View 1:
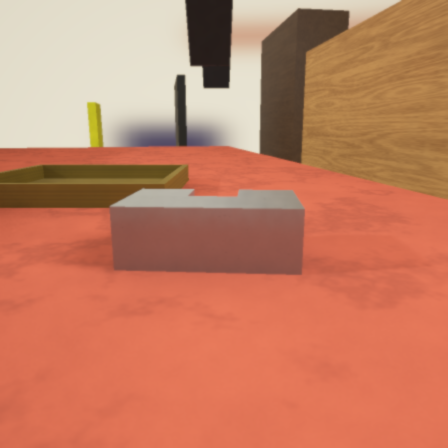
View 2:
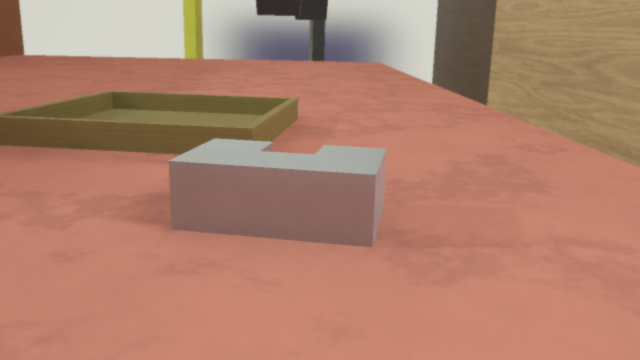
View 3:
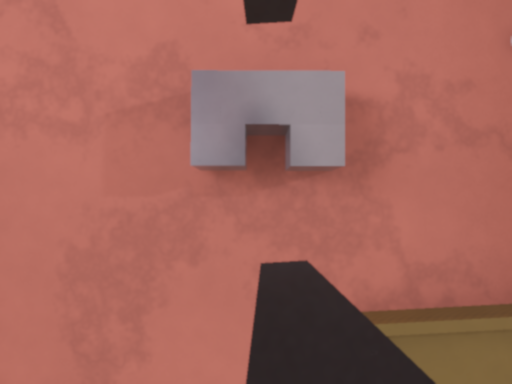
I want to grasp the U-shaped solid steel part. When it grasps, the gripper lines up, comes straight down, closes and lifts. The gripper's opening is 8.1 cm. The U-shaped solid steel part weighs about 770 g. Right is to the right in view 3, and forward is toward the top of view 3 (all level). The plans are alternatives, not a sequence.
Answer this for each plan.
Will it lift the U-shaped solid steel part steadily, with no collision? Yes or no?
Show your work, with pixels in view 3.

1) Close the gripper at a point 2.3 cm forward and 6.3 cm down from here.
Open fingertips: (264, 48) and (273, 195)
Their height above the table: 2.0 cm
Way in: clear.
The fingers overlap it by 0.8 cm from their tips.
Width at the pads: 2.7 cm
Once gripped, the pads press on it head-on.
Weight: about 770 g
Center of mass: (266, 120), 0.8 cm horizontally from the middle of where it's gripped
The pads can hold that.
Answer: Yes

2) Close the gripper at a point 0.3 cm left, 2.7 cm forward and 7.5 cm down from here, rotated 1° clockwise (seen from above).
Open fingertips: (259, 51) and (265, 188)
Their height above the table: 0.8 cm
Way in: clear.
The fingers overlap it by 2.0 cm from their tips.
Width at the pads: 2.8 cm
Once gripped, the pads press on it head-on.
Weight: about 770 g
Center of mass: (266, 120), 0.8 cm horizontally from the middle of where it's gripped
The pads can hold that.
Answer: Yes
